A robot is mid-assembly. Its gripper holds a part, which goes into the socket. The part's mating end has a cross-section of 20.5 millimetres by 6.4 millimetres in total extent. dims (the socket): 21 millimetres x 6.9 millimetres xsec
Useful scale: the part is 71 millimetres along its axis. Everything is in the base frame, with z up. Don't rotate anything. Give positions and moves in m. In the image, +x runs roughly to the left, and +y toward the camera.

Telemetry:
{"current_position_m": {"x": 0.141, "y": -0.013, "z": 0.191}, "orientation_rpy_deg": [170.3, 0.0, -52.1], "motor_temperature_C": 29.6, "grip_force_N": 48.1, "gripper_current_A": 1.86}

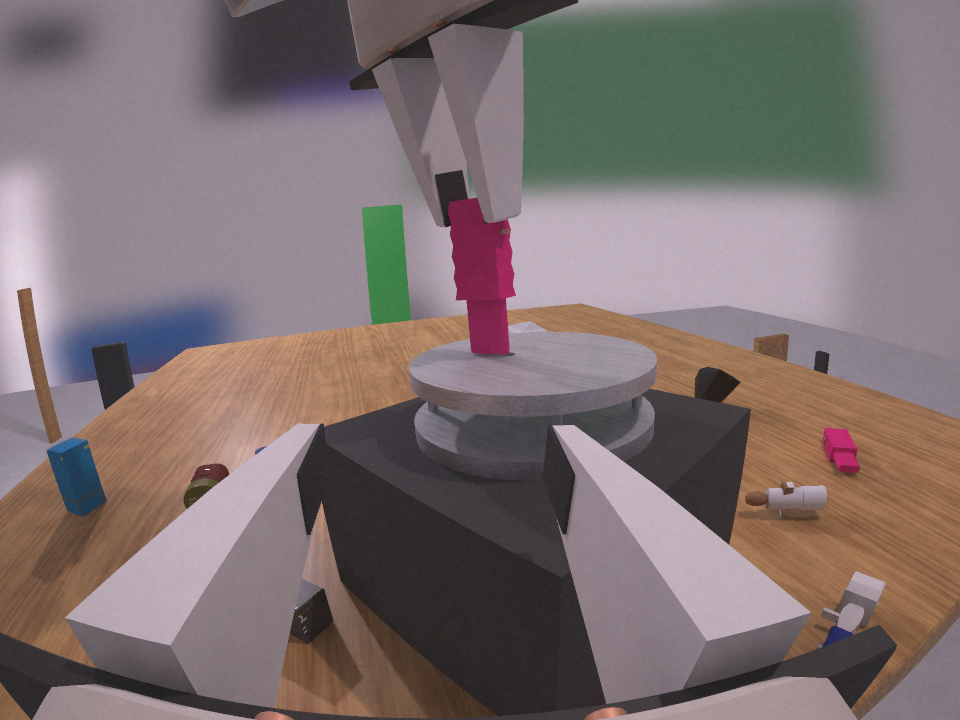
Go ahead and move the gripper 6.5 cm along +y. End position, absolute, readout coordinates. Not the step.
{"x": 0.141, "y": 0.052, "z": 0.191}
